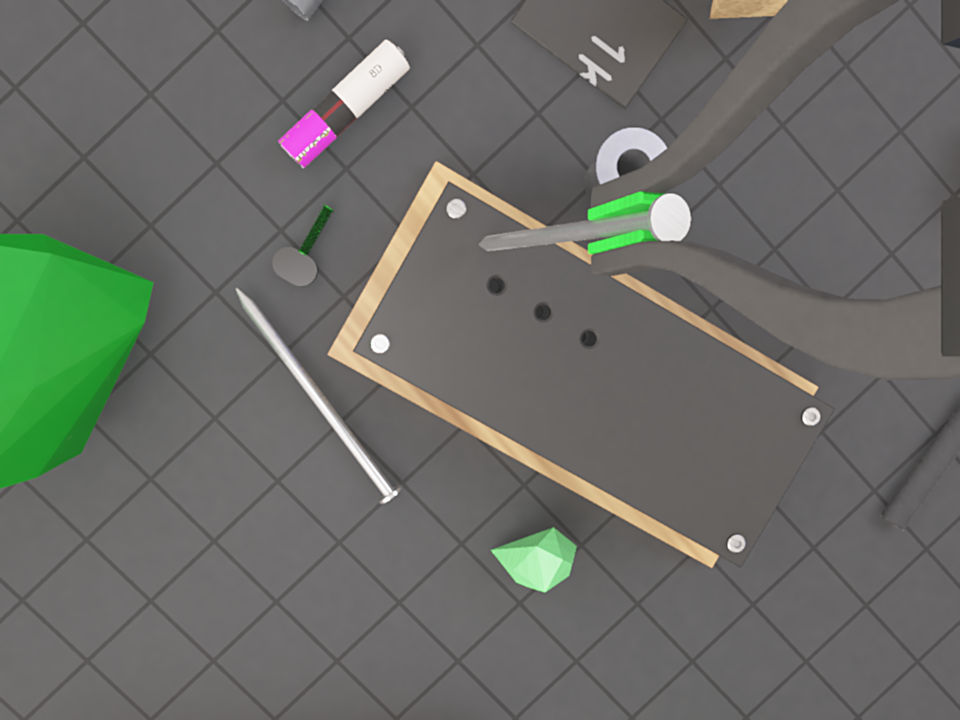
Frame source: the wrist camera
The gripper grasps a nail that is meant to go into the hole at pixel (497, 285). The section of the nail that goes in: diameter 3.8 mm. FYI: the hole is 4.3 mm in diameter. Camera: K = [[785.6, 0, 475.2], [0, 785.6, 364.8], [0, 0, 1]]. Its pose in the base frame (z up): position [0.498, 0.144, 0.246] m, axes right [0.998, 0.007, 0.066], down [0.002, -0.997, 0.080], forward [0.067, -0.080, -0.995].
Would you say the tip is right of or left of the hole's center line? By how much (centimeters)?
0.48 cm left

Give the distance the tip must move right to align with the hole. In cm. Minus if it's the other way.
0.48

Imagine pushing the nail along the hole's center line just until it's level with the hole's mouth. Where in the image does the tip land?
[479, 245]

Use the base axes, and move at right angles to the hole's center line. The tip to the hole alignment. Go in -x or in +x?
+x

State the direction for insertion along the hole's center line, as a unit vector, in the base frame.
[0.00, 0.00, -1.00]

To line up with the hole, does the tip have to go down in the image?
Yes

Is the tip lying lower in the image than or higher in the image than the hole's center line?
Higher

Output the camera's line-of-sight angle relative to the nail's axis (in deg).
25

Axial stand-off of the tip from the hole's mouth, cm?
Unclear from nearly end-on: roughly 0.00 to 2.00 cm. A look from the side would help.

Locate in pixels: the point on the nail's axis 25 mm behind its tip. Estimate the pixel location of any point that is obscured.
[524, 238]

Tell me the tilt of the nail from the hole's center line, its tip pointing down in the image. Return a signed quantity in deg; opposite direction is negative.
-1

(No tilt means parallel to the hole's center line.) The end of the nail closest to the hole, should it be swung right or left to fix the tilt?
It should be swung right.

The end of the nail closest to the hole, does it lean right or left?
It leans left.

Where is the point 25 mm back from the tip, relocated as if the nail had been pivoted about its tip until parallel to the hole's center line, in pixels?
[487, 236]

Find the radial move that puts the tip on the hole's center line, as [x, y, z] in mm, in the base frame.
[4.9, -10.5, 0.0]
